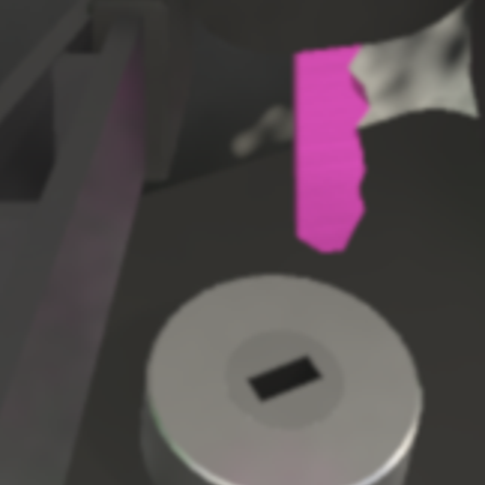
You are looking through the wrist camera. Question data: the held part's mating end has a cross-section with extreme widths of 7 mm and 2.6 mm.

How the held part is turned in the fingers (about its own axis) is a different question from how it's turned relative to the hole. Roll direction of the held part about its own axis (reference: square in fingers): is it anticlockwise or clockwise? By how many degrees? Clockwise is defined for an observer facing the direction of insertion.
Anticlockwise, 10°

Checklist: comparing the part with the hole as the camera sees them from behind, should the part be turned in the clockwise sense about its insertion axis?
No

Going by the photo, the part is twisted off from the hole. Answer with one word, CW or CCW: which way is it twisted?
CW

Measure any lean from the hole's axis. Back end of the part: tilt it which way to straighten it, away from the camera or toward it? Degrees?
Away from the camera, 9°

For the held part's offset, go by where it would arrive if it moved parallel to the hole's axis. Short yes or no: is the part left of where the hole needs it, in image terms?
No

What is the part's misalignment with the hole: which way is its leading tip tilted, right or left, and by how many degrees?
Right, 6 degrees
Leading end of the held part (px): [330, 239]
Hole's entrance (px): [284, 378]
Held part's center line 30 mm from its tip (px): [334, 33]
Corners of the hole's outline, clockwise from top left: [245, 379], [307, 354], [323, 378], [261, 403]
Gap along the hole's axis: 21.7 mm
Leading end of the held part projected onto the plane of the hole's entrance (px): [305, 383]
